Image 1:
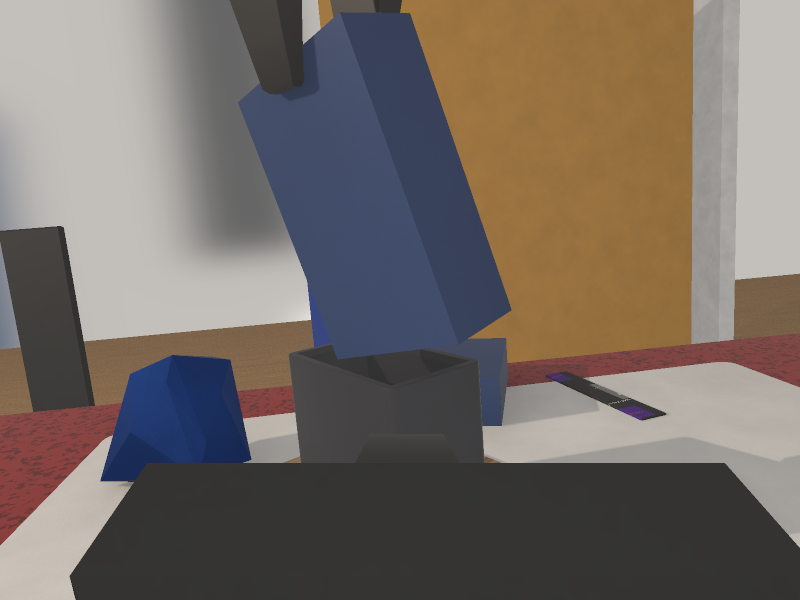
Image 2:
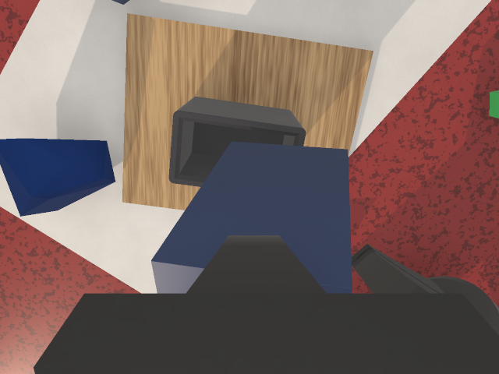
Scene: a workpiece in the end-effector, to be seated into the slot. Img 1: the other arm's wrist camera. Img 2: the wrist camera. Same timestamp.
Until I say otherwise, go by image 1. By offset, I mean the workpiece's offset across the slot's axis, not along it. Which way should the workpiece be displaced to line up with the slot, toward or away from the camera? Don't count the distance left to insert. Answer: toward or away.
away
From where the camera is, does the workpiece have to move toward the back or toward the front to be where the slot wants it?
back
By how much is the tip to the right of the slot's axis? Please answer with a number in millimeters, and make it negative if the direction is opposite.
15
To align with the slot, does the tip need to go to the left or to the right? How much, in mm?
15 mm left
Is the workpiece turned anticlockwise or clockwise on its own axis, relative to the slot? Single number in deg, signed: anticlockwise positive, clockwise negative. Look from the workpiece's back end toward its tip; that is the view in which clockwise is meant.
8
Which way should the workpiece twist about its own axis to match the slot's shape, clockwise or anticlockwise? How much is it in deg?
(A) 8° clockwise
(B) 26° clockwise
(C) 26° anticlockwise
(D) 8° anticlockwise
A
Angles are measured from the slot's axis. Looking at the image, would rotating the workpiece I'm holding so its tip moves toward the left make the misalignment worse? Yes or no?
No
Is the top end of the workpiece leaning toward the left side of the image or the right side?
Left side
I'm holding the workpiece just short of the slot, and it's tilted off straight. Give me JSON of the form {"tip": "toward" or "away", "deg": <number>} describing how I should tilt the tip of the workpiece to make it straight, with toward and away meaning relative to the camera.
{"tip": "away", "deg": 2}
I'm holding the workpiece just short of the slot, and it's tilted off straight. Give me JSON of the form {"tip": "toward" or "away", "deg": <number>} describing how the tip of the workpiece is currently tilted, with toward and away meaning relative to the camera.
{"tip": "toward", "deg": 2}
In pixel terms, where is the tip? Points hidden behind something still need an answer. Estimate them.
[419, 336]
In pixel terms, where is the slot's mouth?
[376, 356]
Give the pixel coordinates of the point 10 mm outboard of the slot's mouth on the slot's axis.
[374, 329]
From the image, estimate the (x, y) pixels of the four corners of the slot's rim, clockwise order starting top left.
[303, 352], [365, 337], [461, 361], [392, 382]
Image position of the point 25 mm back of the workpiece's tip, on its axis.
[392, 263]
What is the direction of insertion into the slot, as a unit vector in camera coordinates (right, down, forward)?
[0.08, 0.98, 0.16]
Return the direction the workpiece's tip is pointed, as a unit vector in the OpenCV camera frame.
[0.34, 0.93, 0.12]
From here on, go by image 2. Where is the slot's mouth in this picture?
[235, 156]
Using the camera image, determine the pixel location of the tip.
[287, 170]
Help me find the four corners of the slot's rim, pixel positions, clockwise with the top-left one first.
[182, 121], [295, 137], [285, 189], [178, 175]
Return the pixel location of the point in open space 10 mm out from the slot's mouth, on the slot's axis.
[235, 161]
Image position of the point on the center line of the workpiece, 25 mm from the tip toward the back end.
[279, 195]
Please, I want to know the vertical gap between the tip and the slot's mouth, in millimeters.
11
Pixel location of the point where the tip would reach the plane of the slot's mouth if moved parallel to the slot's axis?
[285, 164]
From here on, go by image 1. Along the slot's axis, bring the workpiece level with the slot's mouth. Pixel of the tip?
[421, 370]
